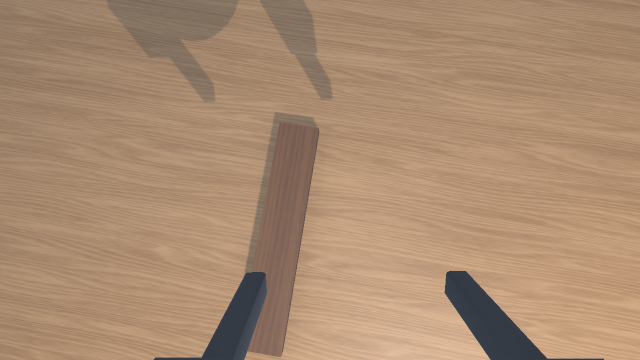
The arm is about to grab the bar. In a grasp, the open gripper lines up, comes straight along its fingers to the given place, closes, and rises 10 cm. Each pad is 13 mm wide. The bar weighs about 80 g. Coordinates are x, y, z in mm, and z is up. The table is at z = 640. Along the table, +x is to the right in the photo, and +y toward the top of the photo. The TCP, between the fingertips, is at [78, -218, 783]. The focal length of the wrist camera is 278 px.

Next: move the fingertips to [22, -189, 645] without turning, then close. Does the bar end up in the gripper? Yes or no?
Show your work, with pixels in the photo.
Open fingertips: [242, 222] and [330, 221]
Their height above the table: 5 mm
Way in: clear.
The fingers overlap it by 12 mm from their tips.
Width at the pads: 43 mm
Once gripped, the pads press on it about 10° from head-on.
Weight: about 80 g
Center of mass: [281, 232]
The pads can hold that.
Answer: Yes
